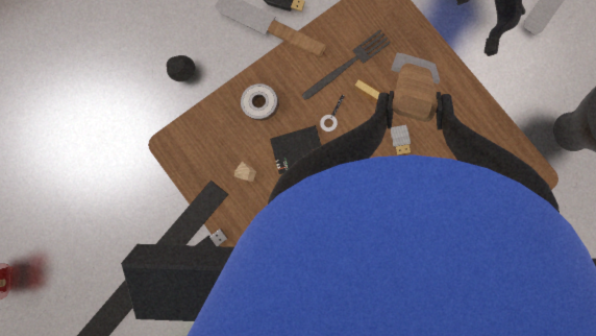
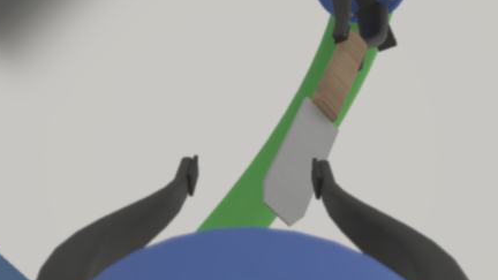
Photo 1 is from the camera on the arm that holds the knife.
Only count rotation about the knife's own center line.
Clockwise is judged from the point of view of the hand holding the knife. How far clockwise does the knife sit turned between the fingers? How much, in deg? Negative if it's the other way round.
+15.3
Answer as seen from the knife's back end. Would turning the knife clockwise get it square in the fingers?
no
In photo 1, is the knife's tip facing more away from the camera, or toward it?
away
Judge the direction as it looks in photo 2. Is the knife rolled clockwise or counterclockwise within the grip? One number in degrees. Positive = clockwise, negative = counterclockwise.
-15.3
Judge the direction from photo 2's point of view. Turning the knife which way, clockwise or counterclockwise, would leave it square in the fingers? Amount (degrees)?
15.3 degrees clockwise
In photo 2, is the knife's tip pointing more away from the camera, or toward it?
toward
